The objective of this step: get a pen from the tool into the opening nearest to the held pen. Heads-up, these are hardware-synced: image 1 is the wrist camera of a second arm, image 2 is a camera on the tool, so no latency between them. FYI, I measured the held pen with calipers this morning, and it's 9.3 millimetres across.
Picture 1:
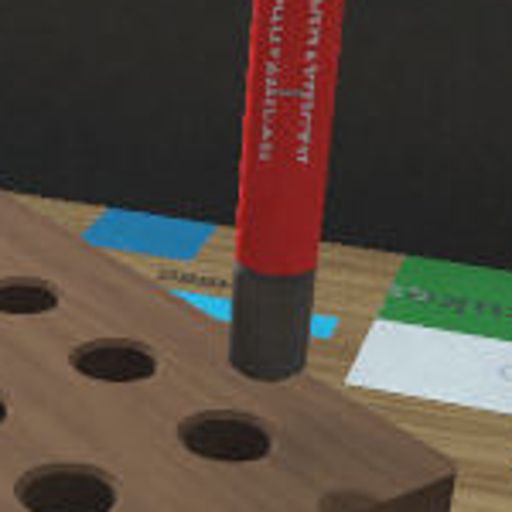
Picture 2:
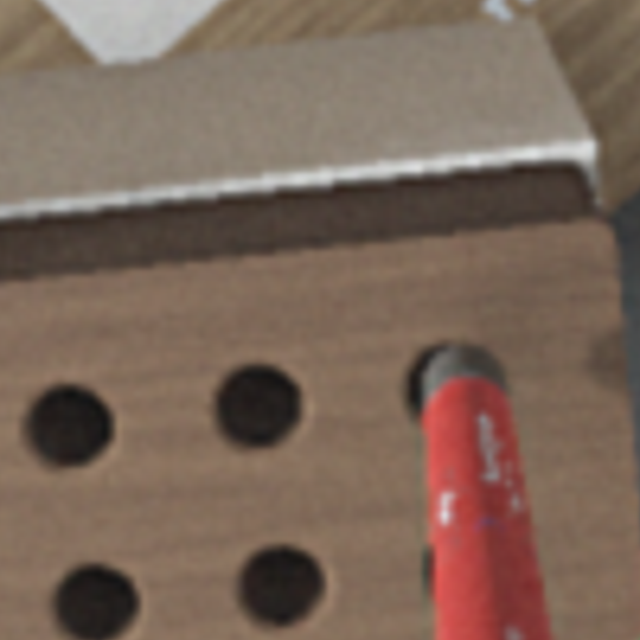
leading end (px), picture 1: (266, 366)
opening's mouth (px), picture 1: (228, 435)
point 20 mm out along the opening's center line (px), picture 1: (240, 281)
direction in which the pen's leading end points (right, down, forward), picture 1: [-0.02, 0.88, 0.47]
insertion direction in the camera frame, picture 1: [-0.02, 0.88, 0.47]
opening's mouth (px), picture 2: (452, 389)
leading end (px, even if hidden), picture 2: (465, 380)
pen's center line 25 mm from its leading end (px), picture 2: (473, 453)
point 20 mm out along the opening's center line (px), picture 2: (458, 444)
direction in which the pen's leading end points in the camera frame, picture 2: [0.03, -0.21, 0.98]
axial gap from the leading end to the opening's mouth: 9 mm
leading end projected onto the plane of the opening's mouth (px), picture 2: (462, 358)
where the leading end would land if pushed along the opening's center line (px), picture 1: (260, 432)

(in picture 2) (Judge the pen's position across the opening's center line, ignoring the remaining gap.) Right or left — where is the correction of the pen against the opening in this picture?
Left

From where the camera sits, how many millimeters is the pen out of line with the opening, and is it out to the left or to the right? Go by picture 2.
2 mm, to the right

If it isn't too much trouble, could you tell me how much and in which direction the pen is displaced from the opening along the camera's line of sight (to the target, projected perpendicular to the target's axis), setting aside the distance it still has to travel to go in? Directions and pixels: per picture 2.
4 mm toward the camera

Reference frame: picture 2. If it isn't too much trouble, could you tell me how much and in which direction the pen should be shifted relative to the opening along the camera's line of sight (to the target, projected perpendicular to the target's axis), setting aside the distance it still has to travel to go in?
4 mm away from the camera

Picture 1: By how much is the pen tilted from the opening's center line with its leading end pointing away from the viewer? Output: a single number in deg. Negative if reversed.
0
